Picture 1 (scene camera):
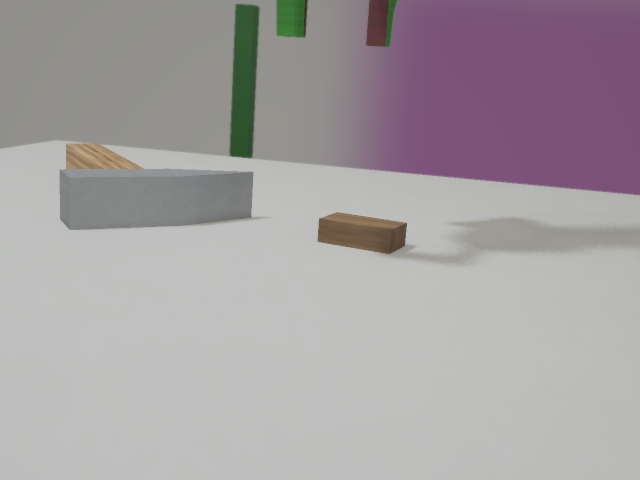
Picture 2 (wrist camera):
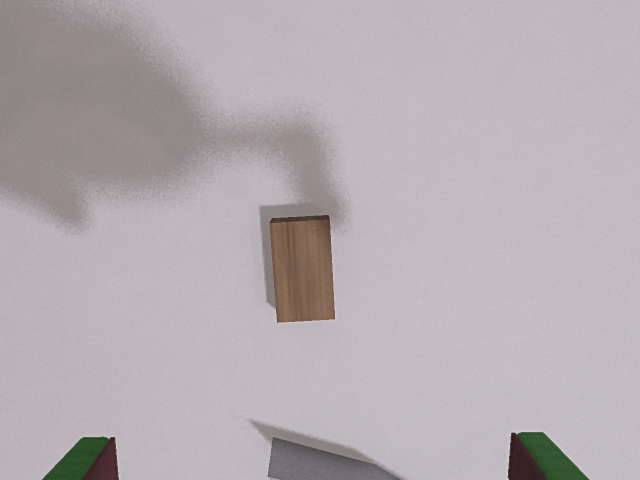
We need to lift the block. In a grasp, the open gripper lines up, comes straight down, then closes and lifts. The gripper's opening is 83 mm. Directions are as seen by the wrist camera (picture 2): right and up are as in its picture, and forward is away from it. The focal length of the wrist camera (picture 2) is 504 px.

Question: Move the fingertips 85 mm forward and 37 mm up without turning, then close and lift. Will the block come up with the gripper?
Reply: Yes.

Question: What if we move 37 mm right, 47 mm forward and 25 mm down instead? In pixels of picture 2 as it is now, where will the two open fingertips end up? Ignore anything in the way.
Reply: (302, 475) and (574, 472)

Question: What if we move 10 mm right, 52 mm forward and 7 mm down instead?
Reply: (214, 410) and (478, 408)

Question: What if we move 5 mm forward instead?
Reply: (126, 449) and (500, 445)

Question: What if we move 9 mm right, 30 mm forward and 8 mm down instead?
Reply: (194, 442) and (500, 439)

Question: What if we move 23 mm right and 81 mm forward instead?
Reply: (265, 364) and (487, 362)
